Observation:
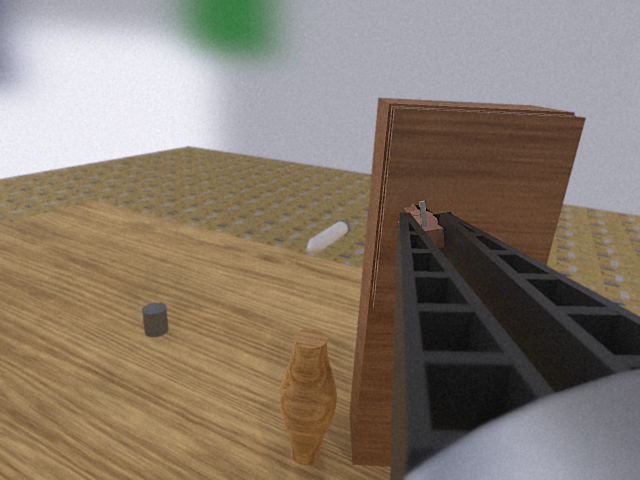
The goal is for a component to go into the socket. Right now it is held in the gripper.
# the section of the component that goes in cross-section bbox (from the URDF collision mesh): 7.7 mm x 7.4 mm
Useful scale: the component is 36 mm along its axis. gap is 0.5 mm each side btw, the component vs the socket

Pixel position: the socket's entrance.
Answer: (420, 211)

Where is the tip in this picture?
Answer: (411, 211)

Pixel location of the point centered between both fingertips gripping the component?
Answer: (422, 233)

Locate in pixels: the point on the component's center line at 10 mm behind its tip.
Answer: (415, 218)

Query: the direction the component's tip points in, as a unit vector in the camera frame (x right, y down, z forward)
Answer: [0.02, -0.37, 0.93]

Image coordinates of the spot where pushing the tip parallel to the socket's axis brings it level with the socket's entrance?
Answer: (411, 211)

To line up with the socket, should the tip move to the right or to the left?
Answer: Right

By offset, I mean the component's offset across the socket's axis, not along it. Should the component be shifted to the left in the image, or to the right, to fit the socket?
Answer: It should be shifted to the right.

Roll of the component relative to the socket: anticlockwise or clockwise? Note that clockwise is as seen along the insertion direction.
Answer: Anticlockwise

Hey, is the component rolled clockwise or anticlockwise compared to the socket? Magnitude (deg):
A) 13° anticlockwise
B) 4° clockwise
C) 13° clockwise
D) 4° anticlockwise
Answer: A

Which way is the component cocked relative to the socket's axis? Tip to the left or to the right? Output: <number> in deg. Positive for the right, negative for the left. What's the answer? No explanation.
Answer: 0

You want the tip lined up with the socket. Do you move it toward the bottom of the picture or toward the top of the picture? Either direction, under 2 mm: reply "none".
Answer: none

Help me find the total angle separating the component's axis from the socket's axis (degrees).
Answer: 0°
